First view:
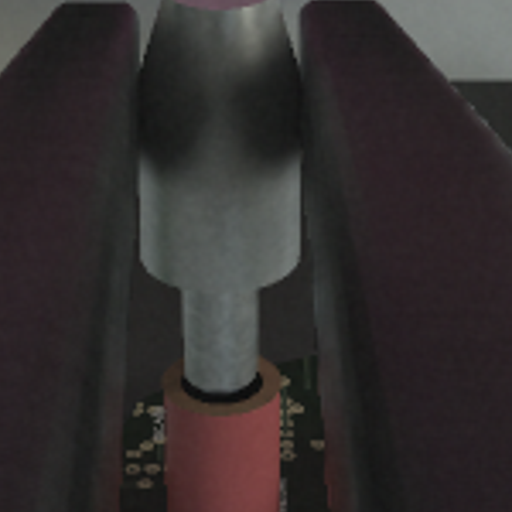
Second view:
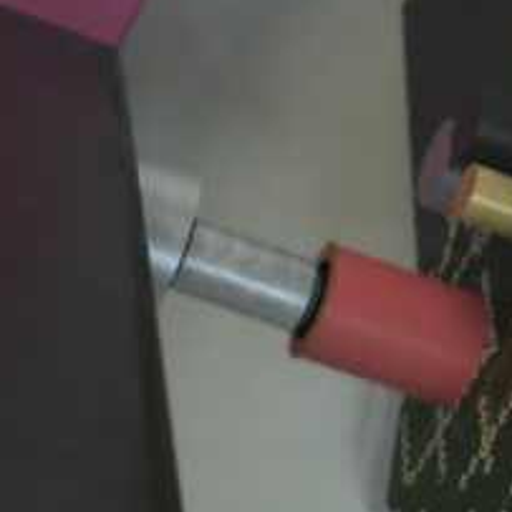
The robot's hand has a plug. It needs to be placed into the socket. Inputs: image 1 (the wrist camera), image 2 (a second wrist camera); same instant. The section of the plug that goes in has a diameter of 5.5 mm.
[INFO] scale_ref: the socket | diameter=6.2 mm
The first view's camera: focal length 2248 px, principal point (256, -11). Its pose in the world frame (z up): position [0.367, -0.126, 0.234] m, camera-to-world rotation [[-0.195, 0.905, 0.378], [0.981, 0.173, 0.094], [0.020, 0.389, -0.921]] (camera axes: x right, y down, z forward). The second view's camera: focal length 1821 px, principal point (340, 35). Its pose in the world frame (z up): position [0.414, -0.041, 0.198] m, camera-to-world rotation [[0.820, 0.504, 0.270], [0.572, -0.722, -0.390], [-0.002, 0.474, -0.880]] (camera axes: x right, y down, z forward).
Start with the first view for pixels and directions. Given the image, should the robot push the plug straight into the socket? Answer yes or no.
Yes. It's lined up and straight, so guide it straight in.
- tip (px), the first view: (220, 380)
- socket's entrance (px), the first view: (221, 382)
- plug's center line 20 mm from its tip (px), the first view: (219, 142)
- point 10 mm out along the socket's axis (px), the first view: (220, 266)
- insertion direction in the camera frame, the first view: [0.00, 0.92, 0.39]
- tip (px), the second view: (311, 299)
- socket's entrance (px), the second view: (313, 299)
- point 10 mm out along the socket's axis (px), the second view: (185, 254)
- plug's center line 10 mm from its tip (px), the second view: (183, 254)
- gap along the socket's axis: 0.2 mm
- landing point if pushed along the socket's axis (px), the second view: (313, 300)
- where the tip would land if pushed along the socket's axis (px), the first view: (220, 382)
